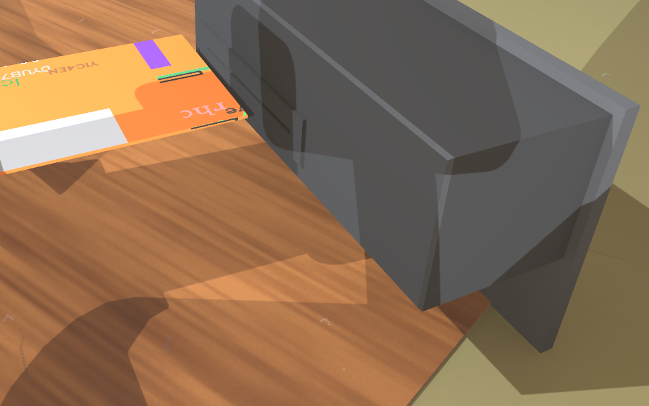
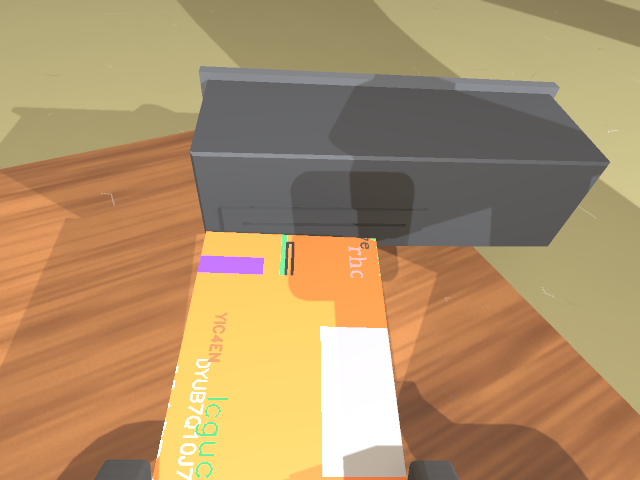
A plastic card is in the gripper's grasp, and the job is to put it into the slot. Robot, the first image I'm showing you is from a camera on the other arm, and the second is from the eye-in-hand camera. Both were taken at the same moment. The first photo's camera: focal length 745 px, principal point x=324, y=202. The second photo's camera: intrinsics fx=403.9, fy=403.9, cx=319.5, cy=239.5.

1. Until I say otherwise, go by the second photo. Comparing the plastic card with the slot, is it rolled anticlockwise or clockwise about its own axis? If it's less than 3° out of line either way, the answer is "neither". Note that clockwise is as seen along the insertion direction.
neither

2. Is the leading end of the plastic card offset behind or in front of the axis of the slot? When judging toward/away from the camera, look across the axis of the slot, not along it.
in front

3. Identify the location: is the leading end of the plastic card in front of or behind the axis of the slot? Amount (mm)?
in front, 1 mm

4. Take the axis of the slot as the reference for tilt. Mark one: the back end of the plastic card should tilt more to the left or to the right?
right

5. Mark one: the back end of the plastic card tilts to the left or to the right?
left

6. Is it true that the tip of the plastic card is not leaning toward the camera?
No

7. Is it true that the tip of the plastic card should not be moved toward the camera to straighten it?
Yes

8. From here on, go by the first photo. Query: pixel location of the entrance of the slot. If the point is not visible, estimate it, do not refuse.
x=244, y=86

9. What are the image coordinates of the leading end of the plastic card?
x=212, y=72

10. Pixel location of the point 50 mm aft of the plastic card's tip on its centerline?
x=33, y=109

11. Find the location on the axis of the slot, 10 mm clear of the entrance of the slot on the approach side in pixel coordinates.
x=211, y=92

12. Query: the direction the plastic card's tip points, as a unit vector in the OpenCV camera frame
[0.89, -0.26, 0.37]

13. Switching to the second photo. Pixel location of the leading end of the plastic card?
x=292, y=235

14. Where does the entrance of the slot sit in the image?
x=325, y=224

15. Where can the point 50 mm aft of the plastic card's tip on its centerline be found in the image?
x=285, y=394

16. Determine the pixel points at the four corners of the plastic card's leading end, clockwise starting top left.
x=210, y=231, x=371, y=237, x=371, y=239, x=211, y=233

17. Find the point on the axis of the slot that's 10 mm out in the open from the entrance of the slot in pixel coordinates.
x=328, y=247

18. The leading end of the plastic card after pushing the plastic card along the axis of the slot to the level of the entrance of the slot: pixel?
x=291, y=224

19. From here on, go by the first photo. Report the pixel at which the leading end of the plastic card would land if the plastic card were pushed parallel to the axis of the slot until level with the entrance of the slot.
x=228, y=69

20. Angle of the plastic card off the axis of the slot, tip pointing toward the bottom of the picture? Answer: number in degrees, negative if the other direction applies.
-1

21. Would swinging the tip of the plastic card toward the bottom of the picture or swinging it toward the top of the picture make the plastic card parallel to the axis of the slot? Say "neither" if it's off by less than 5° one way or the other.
neither
